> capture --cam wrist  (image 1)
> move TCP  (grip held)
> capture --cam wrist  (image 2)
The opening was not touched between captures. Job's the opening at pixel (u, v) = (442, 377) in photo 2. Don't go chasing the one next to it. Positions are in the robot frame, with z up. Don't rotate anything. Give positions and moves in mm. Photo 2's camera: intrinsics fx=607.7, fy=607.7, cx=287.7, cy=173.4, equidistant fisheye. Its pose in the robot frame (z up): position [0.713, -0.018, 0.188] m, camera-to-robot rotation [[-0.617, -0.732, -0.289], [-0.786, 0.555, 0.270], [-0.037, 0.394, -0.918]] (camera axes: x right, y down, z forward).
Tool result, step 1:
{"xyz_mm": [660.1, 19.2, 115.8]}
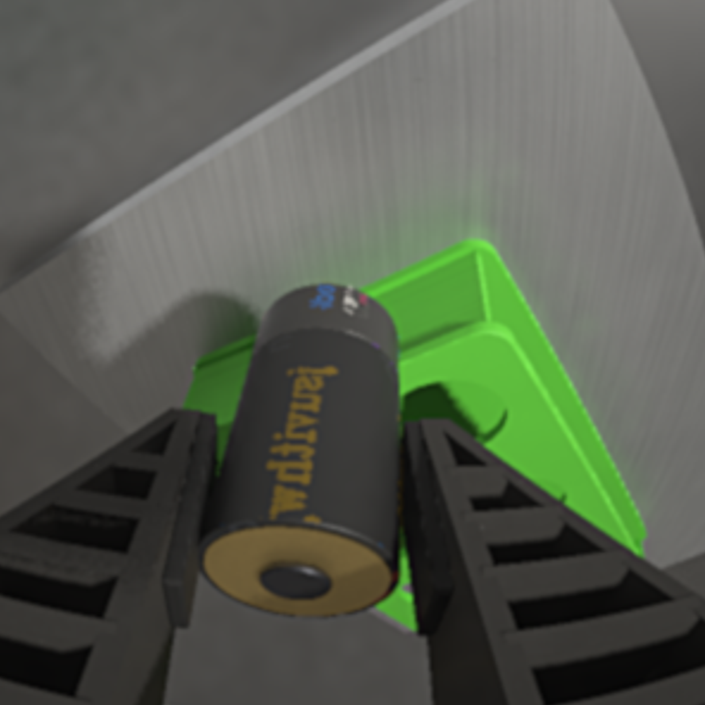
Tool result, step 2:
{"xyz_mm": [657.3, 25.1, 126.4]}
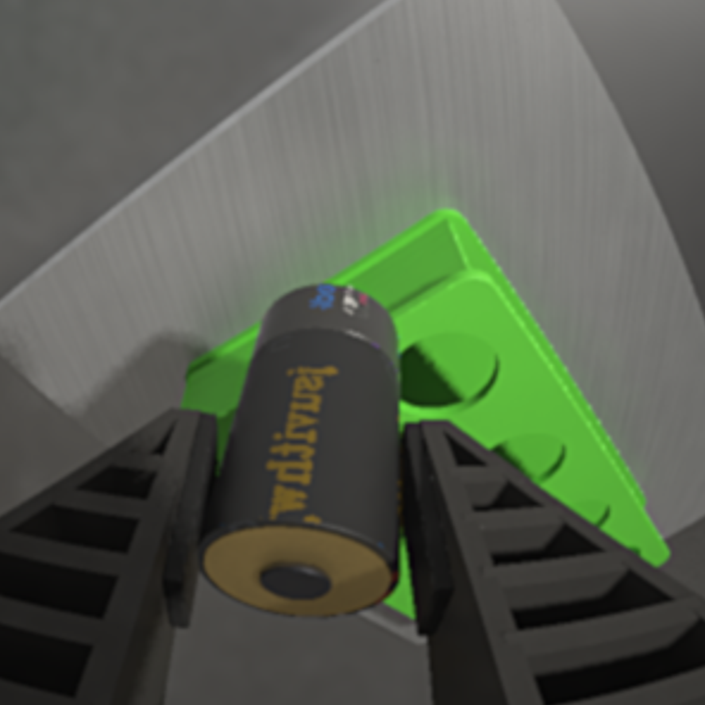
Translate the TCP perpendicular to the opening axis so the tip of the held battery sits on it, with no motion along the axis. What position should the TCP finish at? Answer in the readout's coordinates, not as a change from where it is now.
[617.1, 19.4, 126.4]
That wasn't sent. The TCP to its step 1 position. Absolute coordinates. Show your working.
Now at [657.3, 25.1, 126.4]
Move by [2.8, -5.9, -10.6]
x: 657.3 + 2.8 = 660.1
y: 25.1 - 5.9 = 19.2
z: 126.4 - 10.6 = 115.8
So: [660.1, 19.2, 115.8]
